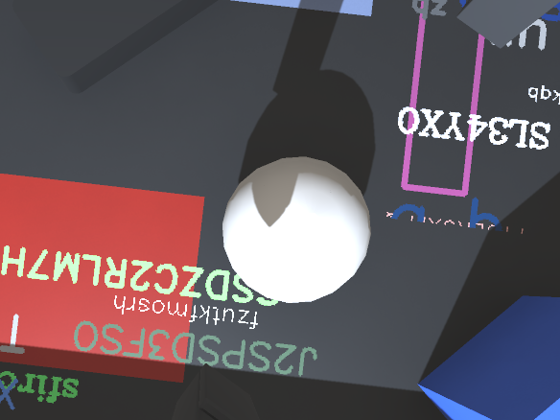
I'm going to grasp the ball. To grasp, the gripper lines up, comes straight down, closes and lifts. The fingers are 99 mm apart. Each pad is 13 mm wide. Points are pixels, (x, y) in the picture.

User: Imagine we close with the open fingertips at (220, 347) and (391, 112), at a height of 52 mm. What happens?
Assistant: It slips out of the fingers as they lift.
